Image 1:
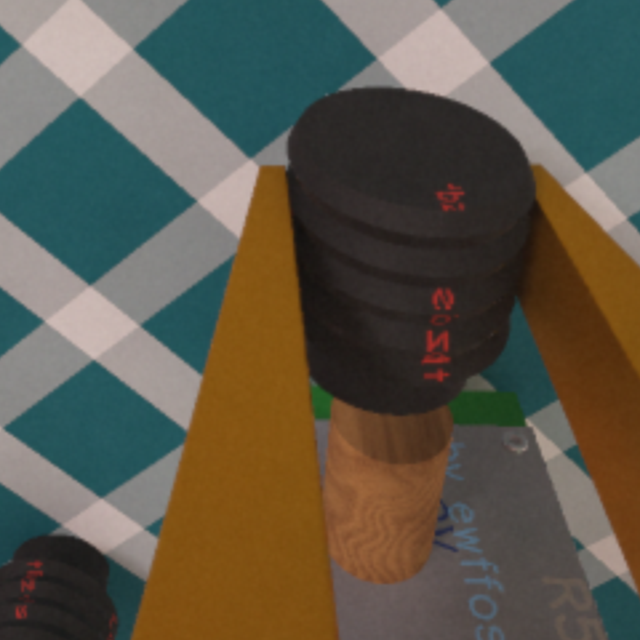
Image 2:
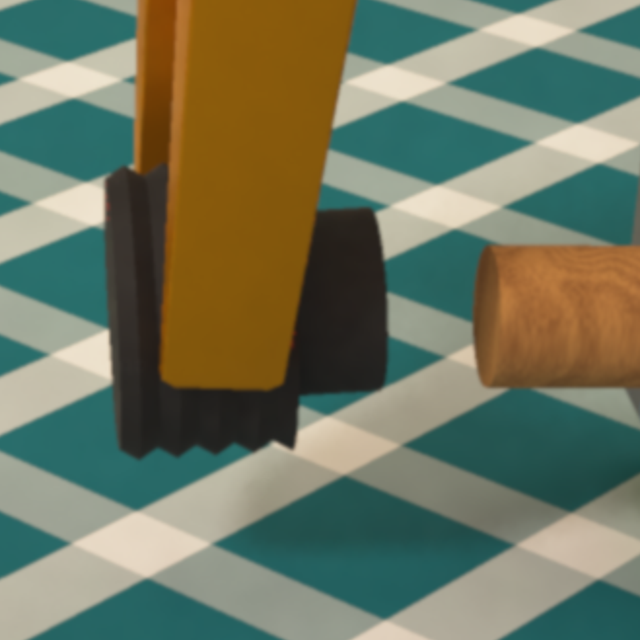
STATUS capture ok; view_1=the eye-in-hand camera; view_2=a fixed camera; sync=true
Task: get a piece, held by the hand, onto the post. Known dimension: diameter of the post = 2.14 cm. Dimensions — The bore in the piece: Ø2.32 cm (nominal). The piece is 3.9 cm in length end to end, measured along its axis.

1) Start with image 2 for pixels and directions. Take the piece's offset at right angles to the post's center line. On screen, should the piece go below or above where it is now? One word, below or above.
below
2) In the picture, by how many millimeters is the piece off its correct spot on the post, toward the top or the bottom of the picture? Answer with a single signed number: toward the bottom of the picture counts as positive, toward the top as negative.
-3 mm
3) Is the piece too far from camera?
No
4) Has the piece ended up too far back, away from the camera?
No
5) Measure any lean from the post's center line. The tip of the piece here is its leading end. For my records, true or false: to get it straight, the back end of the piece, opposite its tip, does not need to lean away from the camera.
True
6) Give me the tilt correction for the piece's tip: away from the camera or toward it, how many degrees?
Away from the camera, 2°
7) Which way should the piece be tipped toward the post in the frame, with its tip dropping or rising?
dropping
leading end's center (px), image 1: [382, 356]
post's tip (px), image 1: [391, 414]
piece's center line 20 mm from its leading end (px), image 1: [395, 251]
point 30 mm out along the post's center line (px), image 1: [410, 278]
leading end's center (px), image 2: [376, 299]
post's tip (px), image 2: [486, 316]
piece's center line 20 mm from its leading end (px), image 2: [241, 307]
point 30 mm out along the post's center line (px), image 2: [288, 315]
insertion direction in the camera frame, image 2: [1.00, 0.00, 0.05]
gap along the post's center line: 18 mm
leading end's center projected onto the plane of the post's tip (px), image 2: [494, 299]
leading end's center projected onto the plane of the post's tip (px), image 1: [372, 433]
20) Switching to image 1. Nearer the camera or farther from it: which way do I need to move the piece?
Farther from it.
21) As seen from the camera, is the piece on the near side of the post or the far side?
near
